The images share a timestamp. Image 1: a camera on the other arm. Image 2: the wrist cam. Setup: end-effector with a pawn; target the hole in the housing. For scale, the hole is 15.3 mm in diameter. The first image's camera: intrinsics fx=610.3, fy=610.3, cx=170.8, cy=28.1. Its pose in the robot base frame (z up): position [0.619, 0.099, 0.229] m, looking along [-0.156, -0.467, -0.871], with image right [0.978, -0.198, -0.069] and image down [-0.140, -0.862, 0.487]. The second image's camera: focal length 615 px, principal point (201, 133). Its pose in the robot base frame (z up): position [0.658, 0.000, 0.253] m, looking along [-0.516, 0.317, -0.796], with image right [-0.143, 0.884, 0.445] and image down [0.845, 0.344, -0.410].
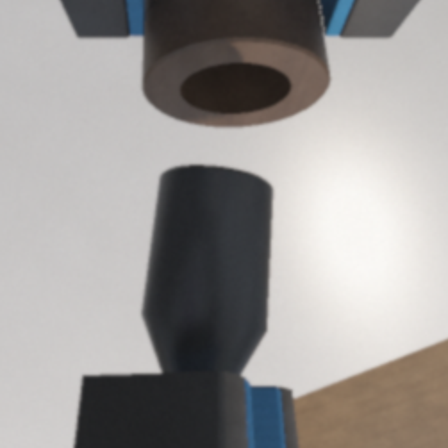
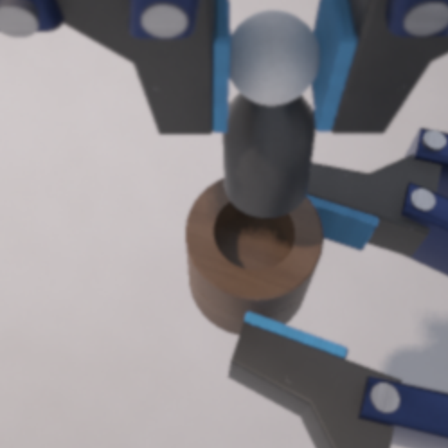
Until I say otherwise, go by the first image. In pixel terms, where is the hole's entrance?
(235, 90)
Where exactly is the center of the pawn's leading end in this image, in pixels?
(216, 180)
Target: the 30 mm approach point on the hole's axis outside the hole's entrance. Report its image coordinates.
(250, 331)
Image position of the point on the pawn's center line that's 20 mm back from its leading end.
(200, 360)
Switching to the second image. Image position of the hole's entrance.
(254, 231)
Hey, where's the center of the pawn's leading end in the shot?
(265, 184)
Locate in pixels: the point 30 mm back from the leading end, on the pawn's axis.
(272, 50)
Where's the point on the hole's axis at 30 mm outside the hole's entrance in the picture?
(266, 145)
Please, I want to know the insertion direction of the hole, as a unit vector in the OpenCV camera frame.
[0.01, 0.55, 0.84]
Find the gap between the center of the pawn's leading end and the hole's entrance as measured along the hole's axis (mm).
12.9 mm
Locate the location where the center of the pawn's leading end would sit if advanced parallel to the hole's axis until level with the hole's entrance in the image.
(260, 217)
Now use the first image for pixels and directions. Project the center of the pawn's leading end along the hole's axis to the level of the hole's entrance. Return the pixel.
(212, 89)
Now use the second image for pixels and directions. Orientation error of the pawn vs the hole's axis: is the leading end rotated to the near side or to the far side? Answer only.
near side
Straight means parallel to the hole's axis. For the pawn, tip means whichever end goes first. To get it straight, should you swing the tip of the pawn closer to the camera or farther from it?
farther
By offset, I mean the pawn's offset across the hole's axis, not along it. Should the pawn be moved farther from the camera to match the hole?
No
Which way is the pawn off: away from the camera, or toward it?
away
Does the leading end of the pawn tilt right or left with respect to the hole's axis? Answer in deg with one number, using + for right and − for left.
3.6
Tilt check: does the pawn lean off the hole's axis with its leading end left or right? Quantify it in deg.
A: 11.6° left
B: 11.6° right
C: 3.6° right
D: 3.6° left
C
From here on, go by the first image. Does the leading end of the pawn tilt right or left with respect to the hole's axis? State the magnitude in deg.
right, 7.6°
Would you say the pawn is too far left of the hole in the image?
Yes
